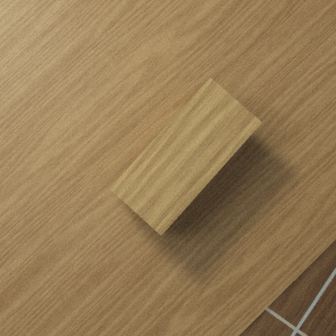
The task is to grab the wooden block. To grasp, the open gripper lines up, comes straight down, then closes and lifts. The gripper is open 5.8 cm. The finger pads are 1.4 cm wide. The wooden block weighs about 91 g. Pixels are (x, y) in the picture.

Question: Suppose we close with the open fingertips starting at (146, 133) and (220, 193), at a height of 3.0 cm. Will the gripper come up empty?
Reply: No
